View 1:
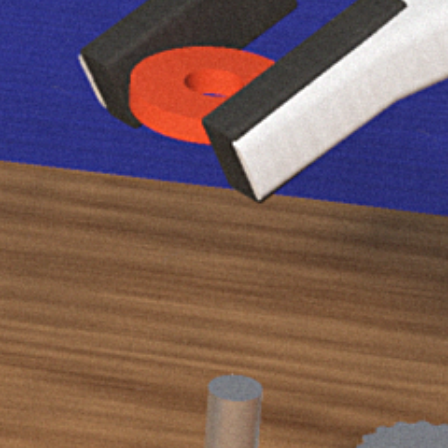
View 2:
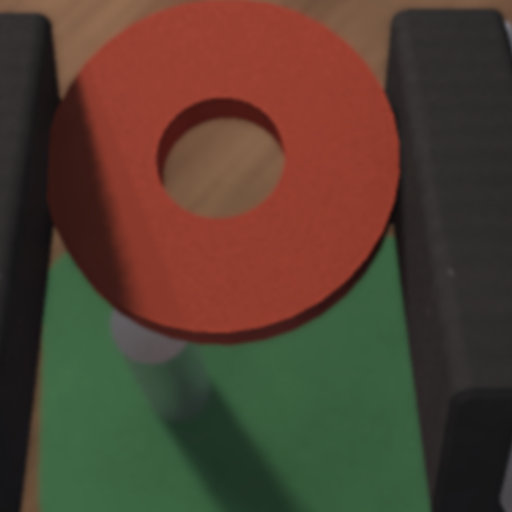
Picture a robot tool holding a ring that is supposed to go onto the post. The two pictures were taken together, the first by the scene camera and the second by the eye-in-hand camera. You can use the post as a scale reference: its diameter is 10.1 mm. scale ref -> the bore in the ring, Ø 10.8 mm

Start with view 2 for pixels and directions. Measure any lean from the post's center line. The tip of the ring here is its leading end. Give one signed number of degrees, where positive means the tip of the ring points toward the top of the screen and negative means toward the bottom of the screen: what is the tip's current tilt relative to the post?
-3
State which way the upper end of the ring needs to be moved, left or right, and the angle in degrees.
Right, 4 degrees
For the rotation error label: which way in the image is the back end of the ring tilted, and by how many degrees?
Left, 4°
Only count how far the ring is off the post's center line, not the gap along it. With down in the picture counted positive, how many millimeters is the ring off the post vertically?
-2.1 mm
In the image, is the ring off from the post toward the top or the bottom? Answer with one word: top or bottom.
top
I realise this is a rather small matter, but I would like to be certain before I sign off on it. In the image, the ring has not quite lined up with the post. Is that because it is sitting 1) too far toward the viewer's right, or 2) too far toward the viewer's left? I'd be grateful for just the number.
1
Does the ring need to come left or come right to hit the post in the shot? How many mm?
Left, 10.5 mm
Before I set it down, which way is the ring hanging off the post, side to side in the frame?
Right
